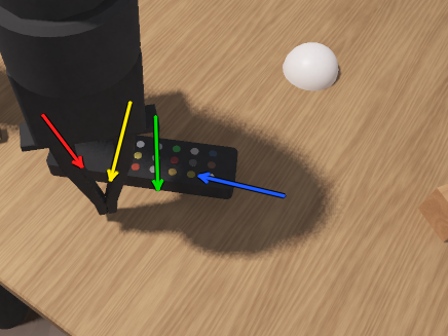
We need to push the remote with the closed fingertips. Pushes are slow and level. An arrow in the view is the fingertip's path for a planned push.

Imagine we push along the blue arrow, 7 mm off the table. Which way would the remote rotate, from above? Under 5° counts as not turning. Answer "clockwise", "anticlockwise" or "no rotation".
no rotation
